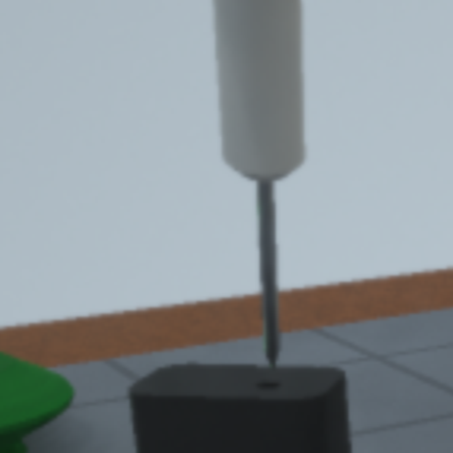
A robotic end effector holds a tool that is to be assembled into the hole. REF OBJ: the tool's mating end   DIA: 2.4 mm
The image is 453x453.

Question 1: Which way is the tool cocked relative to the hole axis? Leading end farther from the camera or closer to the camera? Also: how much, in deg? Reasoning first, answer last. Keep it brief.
If it were straight, the tool would be seen about 76° from end-on
It's seen about 55° from end-on
Its rear end leans 76 - 55 = 21° closer to the camera, so its leading end points farther from the camera
Answer: 21° farther
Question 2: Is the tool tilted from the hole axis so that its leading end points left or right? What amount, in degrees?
2° left
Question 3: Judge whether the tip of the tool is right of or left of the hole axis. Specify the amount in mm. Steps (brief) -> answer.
Leading end at (272, 368), hole at (269, 384)
Gap along the axis ≈ 1.6 mm
Pushed straight in, it lands at (273, 379)
Its miss has a component of 5.3 px right
Scale that way ≈ 6.93 px/mm
Offset = 5.3 / 6.93 = 0.8 mm
Answer: 0.8 mm right
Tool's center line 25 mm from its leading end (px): (266, 217)
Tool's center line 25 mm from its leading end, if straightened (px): (256, 196)
